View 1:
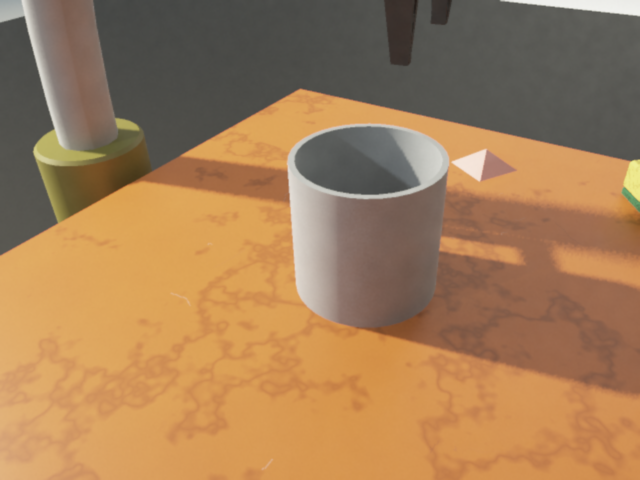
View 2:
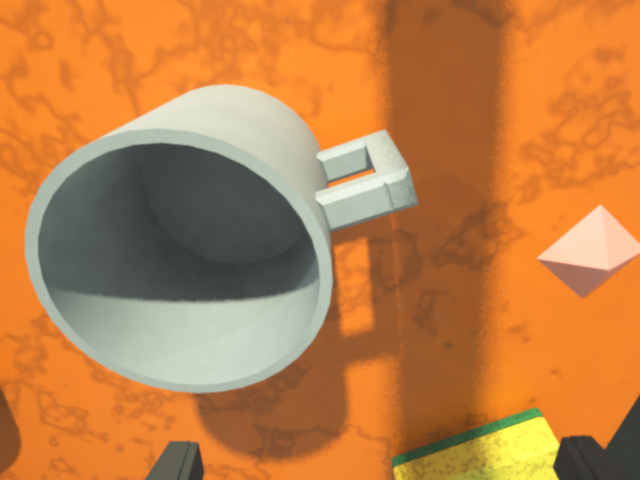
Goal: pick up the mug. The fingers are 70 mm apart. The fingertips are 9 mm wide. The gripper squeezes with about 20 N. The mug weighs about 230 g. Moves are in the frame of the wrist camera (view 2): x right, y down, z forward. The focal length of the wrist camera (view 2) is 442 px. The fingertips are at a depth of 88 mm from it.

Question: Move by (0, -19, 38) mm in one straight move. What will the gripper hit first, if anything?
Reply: Nothing

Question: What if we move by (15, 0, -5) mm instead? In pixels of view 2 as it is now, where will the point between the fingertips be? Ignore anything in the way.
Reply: (462, 465)

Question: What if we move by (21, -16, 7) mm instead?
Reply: (472, 365)

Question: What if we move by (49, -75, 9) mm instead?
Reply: (599, 90)
